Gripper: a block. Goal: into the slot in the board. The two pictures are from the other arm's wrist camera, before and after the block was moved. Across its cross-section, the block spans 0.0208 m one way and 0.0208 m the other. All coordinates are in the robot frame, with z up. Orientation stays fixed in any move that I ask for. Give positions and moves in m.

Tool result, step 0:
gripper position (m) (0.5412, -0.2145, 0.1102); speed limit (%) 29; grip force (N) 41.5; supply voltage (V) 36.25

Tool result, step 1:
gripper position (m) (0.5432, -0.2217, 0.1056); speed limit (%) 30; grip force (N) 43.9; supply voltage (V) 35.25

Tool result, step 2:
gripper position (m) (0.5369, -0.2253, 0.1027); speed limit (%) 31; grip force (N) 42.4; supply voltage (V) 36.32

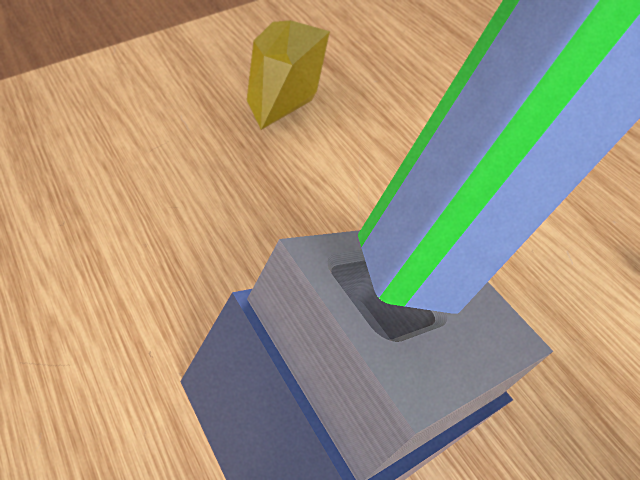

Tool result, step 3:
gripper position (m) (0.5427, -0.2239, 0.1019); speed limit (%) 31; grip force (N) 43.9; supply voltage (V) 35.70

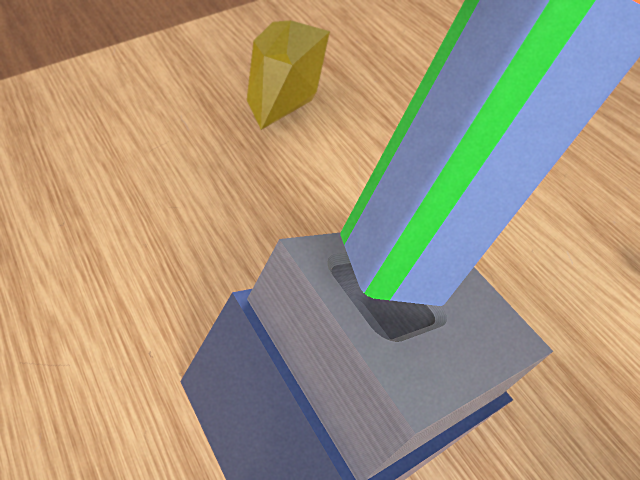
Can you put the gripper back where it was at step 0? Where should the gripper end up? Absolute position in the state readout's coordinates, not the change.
(0.5412, -0.2145, 0.1102)

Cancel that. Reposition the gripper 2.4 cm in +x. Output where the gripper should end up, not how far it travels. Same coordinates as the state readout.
(0.5667, -0.2239, 0.1019)

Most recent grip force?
43.9 N
